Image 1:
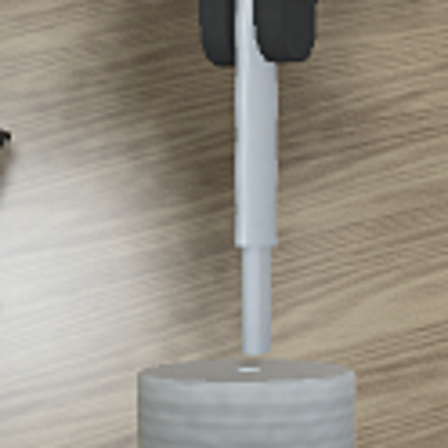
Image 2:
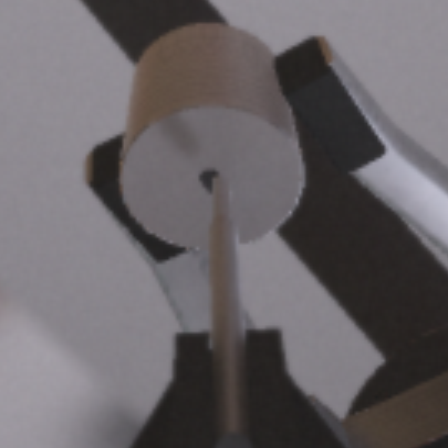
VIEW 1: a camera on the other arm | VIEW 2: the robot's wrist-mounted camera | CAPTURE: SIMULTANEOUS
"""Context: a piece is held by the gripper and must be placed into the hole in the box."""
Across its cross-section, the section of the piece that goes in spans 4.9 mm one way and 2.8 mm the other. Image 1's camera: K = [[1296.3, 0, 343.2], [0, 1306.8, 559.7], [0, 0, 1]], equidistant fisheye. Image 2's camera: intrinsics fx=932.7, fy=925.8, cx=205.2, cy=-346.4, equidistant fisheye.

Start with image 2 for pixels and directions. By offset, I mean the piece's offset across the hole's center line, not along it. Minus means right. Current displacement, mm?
-1.1 mm
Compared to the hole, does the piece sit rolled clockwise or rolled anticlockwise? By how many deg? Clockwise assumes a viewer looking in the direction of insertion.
Hard to tell from this view: probably between 43° clockwise and 11° clockwise. A closer look or another angle would help.
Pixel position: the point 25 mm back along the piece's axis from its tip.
(225, 277)
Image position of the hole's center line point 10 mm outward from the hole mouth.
(214, 214)
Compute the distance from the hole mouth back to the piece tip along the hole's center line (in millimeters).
2.3
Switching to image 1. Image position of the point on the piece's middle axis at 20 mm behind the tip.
(256, 207)
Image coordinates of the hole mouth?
(247, 369)
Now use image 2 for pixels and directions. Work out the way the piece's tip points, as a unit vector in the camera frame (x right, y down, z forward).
[-0.01, 0.00, 1.00]
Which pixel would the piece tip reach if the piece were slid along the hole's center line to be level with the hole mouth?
(220, 179)
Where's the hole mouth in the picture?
(213, 182)
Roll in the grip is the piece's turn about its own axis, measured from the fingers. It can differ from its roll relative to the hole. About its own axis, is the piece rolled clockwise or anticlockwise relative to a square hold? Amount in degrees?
Can't tell exactly from this view: somewhere between 20° clockwise and 13° anticlockwise. A closer look or another angle would help.
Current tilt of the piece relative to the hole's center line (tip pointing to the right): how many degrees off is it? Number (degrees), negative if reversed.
0
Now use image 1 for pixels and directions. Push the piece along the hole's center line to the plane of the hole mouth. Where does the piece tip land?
(256, 369)
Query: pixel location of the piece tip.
(256, 353)
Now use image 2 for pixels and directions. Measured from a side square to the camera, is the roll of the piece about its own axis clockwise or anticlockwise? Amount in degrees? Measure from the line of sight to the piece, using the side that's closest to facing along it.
Unclear from this view: probably between 16° clockwise and 17° anticlockwise. A closer look or another angle would help.
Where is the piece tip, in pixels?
(220, 186)
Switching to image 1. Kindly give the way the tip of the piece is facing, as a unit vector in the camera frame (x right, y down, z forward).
[-0.01, 0.97, 0.25]
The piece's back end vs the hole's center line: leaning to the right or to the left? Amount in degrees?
0°
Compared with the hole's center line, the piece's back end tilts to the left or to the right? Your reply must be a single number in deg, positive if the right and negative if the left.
0
